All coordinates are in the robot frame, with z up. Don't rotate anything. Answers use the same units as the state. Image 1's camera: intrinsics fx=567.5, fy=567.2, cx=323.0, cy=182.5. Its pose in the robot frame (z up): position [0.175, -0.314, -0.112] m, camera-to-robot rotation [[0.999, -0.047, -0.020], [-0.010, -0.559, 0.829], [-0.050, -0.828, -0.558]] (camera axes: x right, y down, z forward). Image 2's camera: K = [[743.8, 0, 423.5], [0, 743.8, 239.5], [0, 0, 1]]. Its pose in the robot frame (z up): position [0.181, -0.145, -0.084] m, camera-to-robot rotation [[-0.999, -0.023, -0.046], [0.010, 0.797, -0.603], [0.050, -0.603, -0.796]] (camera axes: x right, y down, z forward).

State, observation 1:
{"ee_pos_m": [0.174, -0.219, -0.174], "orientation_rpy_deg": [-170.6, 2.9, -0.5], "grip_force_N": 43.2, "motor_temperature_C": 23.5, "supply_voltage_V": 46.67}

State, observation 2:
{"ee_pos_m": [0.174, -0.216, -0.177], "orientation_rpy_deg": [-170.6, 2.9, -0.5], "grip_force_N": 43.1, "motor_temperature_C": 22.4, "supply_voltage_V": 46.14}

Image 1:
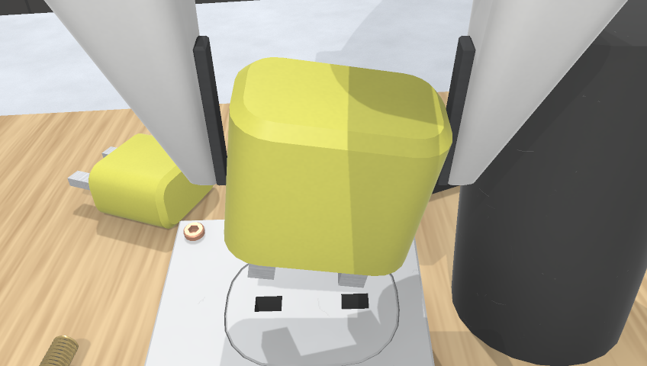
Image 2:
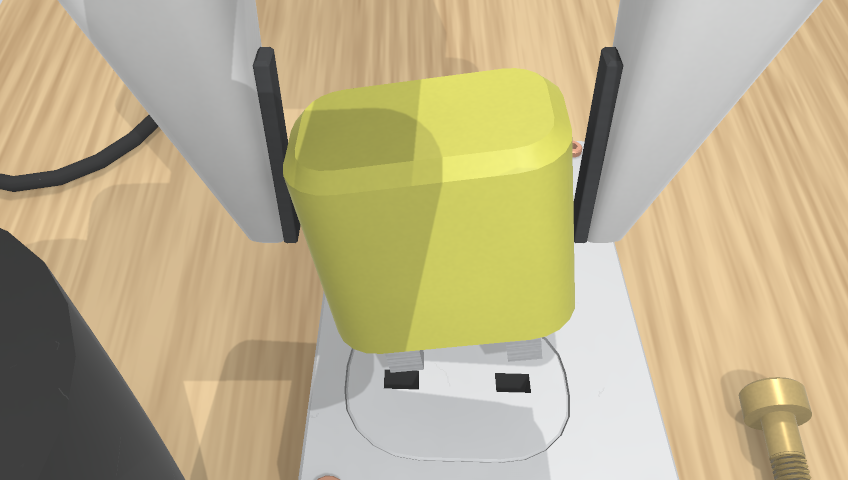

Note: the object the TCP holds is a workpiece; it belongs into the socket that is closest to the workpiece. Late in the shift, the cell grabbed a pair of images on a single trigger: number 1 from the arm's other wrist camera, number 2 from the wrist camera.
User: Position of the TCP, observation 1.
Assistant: [0.174, -0.219, -0.174]
